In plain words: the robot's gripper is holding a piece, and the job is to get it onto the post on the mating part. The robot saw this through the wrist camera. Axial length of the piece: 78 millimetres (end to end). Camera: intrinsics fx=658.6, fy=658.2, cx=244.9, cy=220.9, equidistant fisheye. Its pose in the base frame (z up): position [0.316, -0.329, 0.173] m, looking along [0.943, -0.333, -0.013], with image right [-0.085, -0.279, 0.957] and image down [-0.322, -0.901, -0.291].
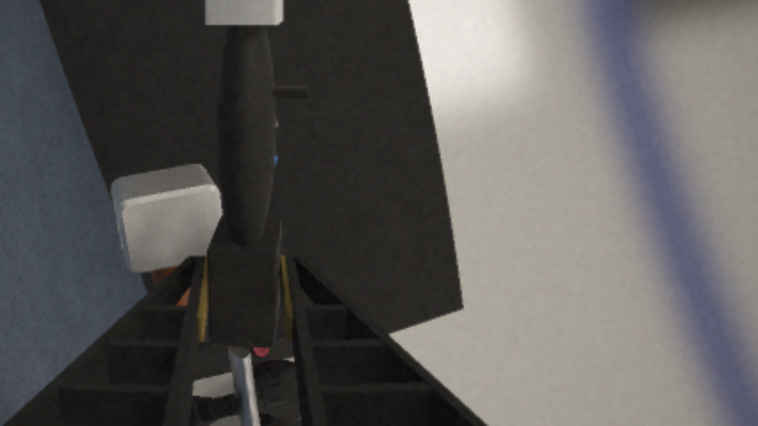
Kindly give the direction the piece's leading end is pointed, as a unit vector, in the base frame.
[0.01, -0.96, -0.28]

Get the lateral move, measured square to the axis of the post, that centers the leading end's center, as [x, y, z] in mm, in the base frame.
[7.8, 0.3, -2.1]

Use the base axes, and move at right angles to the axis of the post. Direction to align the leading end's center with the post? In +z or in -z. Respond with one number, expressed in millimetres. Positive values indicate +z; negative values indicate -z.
-2.1

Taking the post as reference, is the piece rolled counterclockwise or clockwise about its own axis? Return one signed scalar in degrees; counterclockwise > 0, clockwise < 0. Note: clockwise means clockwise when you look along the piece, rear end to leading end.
-21

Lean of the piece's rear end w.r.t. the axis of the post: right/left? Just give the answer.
right

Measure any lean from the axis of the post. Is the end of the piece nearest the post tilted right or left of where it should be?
left

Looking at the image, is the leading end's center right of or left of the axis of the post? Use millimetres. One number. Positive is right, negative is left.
2.2

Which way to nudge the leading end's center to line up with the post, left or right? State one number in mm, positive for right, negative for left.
-2.2

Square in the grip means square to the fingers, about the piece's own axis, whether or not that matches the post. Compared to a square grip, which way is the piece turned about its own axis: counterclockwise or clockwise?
clockwise

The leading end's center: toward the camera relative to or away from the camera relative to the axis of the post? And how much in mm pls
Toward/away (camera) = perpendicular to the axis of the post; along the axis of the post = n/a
toward, 7.7 mm

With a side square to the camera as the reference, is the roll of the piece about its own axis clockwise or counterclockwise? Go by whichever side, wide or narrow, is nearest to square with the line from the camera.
clockwise

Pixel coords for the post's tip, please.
[237, 344]

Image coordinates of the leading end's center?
[246, 322]

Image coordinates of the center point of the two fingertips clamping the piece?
[245, 266]

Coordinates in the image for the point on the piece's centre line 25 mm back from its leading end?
[246, 191]

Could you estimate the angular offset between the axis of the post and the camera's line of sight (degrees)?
60°

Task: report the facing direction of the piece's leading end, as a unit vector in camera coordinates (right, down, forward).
[0.00, 0.94, 0.33]

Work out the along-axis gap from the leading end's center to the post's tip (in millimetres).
8.9 mm

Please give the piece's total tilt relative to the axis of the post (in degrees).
7°
